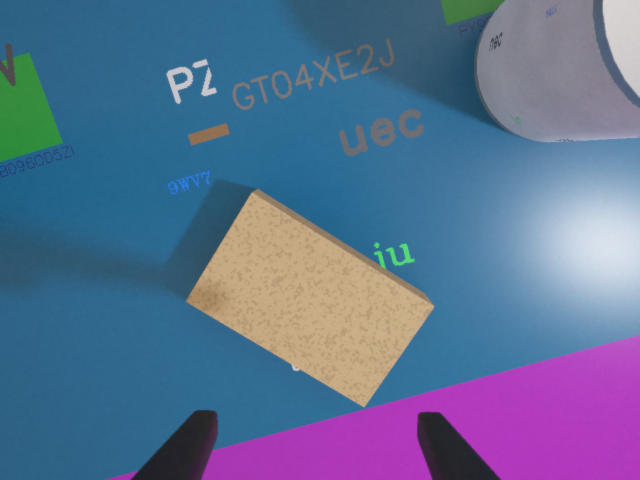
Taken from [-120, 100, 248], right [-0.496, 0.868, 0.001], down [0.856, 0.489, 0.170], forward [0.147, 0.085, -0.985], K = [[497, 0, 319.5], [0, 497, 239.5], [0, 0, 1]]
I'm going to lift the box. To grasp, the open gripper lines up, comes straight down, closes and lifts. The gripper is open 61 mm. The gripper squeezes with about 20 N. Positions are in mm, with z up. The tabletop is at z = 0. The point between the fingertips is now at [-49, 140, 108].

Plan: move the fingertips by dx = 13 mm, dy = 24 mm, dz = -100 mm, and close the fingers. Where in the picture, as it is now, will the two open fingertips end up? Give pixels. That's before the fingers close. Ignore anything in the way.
[287, 360] and [406, 361]

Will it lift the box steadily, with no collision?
No.

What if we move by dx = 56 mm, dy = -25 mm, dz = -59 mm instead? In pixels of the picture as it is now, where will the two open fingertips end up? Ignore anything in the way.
[135, 427] and [275, 428]

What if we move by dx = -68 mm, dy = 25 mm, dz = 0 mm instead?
[403, 275] and [613, 277]

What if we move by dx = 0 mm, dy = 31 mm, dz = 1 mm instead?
[306, 471] and [503, 473]

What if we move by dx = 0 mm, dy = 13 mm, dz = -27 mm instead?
[264, 398] and [432, 399]

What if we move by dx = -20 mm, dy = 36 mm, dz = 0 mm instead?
[350, 425] and [549, 426]
